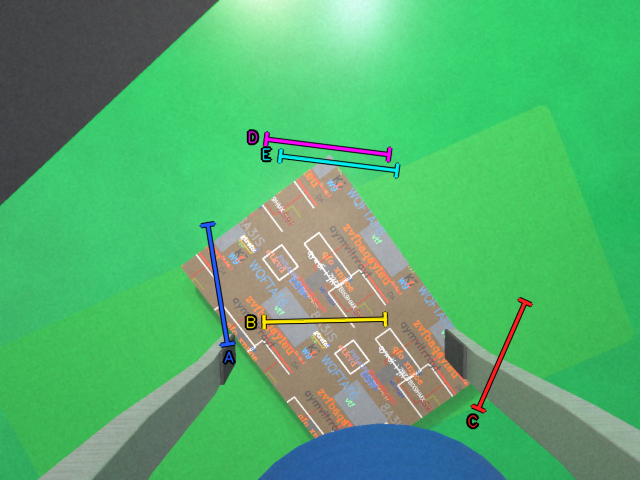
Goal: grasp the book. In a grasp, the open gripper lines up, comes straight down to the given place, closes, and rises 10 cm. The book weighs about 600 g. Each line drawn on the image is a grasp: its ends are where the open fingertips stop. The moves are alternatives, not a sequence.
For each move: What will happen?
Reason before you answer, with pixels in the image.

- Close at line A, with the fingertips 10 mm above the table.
Open fingertips: [207, 224] and [227, 344]
Way in: clear.
The fingers overlap it by 14 mm from their tips.
They meet a corner or a slope.
That's too steep for friction to hold.
Answer: It slips out as the fingers close.

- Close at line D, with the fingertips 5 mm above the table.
Open fingertips: [266, 139] and [388, 154]
Way in: clear.
Between the pads: nothing. They close 2 mm to the side of it.
Answer: The fingers miss it, and close on air.
